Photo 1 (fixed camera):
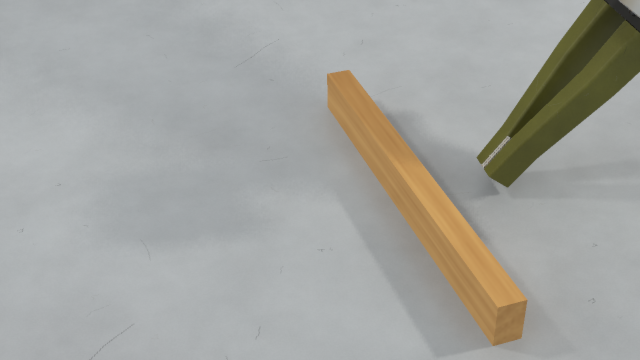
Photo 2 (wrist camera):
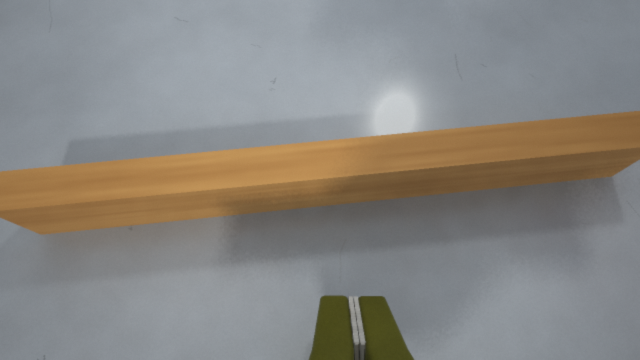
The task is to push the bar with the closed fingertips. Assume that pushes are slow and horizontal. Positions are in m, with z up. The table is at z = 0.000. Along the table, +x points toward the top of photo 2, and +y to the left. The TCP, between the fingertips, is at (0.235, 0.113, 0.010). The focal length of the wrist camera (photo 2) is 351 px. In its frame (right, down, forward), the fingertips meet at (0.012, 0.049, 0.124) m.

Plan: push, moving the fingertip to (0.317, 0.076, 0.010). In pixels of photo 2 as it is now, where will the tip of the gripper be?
(426, 125)

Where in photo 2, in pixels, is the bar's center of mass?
(333, 174)

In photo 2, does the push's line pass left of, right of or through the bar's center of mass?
Right of it

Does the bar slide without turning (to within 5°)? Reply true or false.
false

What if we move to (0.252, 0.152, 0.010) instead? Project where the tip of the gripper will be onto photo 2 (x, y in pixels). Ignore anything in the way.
(248, 268)
